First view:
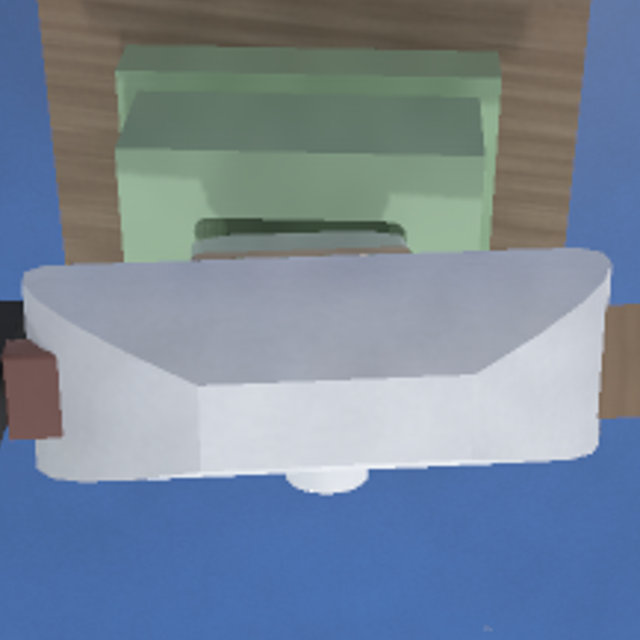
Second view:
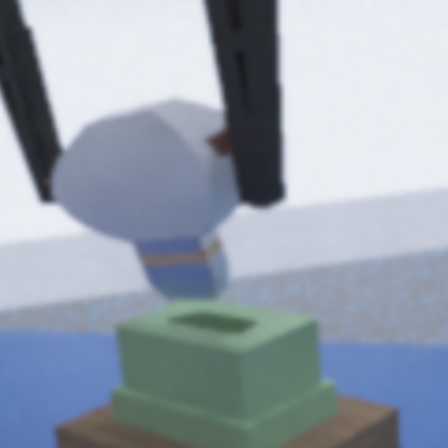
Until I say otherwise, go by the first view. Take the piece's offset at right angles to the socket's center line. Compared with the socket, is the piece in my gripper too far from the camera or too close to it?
It's too close to the camera.
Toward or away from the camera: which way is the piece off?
Toward the camera
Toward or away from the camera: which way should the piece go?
Away from the camera
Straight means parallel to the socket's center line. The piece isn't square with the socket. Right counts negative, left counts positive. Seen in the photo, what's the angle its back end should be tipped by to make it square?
7°
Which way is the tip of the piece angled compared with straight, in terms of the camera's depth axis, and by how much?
Away from the camera, 13°
